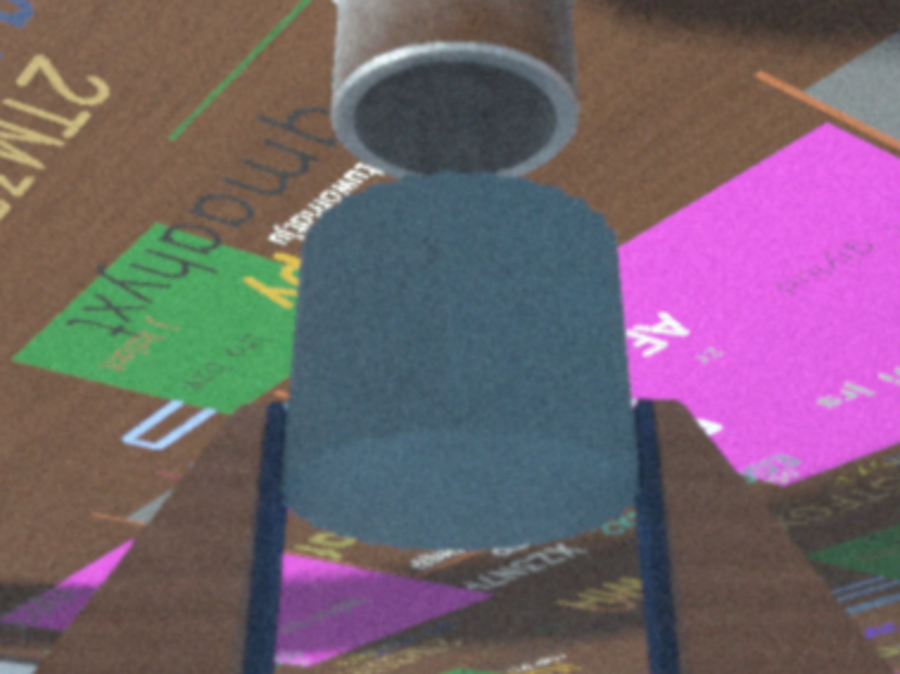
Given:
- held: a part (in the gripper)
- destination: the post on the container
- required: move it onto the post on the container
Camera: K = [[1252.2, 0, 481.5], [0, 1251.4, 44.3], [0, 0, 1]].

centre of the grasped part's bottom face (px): (460, 256)
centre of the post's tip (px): (455, 123)
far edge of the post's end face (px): (455, 186)
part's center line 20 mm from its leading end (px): (460, 477)
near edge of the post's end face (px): (455, 49)
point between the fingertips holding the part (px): (460, 414)
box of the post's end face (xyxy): [335, 50, 574, 186]
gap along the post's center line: 1.11 cm
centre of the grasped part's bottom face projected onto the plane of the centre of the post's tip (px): (459, 154)
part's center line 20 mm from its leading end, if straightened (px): (460, 477)
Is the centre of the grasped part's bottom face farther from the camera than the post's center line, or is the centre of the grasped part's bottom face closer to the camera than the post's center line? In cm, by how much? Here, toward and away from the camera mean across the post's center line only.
farther, 0.52 cm
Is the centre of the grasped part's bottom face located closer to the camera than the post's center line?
no
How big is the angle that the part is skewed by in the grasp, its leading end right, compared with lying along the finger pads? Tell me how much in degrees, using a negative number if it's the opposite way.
0
